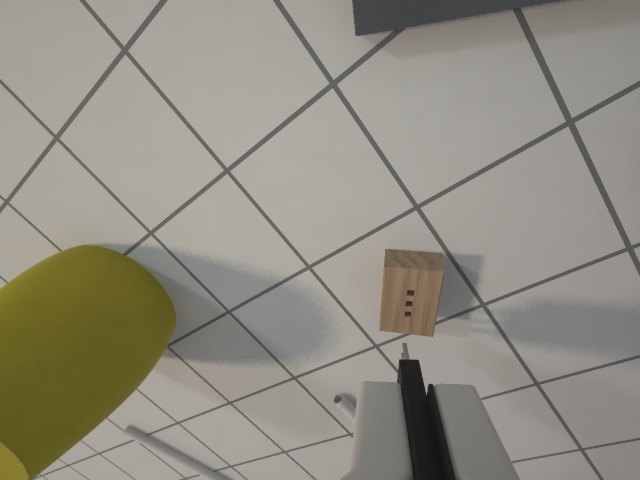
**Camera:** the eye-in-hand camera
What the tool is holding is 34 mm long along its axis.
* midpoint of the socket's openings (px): (409, 304)
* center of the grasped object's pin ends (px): (403, 354)
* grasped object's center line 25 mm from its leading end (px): (419, 452)
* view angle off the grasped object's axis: 47°
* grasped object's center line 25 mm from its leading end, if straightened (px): (404, 450)

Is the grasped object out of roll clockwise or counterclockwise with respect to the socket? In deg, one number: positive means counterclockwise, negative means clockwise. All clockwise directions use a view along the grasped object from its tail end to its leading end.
1

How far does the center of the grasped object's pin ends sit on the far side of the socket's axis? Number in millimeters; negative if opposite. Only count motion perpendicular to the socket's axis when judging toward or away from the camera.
10.5

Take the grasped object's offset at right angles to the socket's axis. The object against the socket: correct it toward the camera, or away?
toward the camera

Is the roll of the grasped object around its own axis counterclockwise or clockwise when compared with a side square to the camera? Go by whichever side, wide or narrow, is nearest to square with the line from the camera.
clockwise

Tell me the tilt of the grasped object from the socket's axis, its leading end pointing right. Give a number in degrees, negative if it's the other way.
-7

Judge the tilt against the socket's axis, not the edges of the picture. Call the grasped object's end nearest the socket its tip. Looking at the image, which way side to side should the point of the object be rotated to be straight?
Right
